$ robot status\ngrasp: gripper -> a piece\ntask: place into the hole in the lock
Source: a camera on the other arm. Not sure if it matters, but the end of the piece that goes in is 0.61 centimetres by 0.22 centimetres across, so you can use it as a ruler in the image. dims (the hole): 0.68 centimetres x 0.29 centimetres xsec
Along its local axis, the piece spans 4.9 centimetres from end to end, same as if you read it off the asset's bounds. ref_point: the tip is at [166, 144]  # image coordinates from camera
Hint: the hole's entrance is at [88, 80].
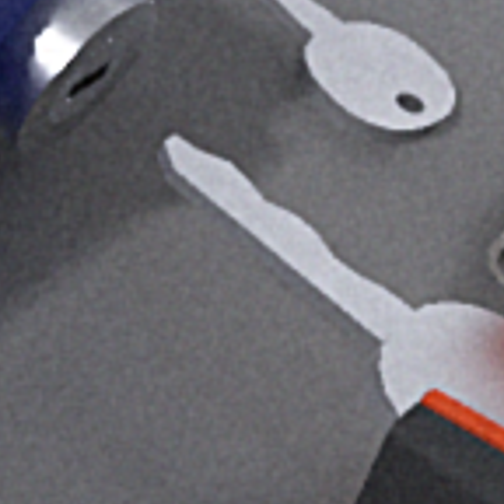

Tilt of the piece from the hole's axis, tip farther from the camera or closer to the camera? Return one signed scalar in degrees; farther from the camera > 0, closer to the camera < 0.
0.0

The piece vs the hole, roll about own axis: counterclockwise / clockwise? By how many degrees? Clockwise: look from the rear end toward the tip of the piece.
Can't tell exactly from this view: somewhere between 7.0 degrees clockwise and 21.0 degrees counterclockwise. I'd look again from closer, or from another side.

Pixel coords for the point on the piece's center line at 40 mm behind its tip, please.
[490, 410]

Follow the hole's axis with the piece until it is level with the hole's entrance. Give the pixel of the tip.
[88, 80]

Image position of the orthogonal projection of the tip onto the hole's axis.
[166, 144]

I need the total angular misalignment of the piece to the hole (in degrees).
0.0 degrees
